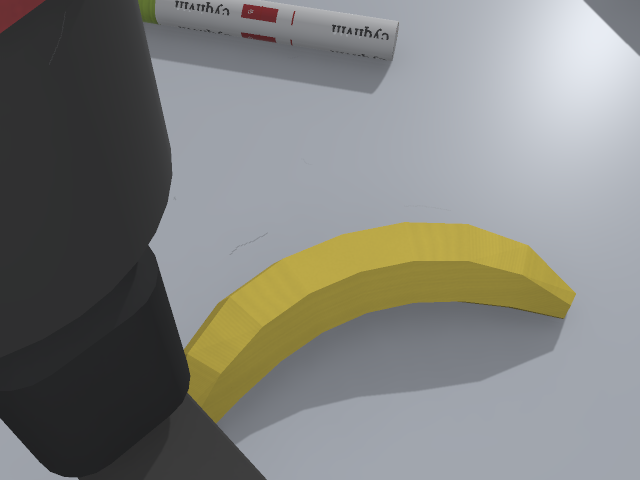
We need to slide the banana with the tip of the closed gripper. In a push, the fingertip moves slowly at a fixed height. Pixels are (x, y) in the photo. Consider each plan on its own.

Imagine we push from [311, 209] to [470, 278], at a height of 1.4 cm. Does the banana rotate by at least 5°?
Yes

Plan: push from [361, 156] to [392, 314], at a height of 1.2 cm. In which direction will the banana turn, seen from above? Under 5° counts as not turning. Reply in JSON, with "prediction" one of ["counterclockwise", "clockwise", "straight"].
{"prediction": "clockwise"}
